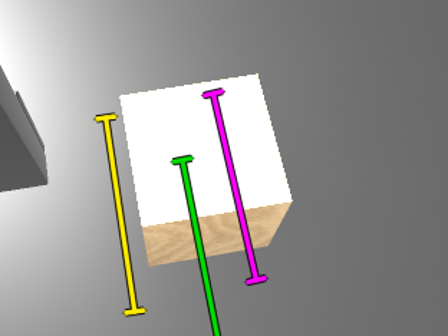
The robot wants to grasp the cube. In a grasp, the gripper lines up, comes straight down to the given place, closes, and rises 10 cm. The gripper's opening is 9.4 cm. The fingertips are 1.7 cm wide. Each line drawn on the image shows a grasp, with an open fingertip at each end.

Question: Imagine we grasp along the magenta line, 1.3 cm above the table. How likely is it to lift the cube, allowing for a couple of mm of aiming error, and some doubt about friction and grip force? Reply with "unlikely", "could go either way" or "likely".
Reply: likely
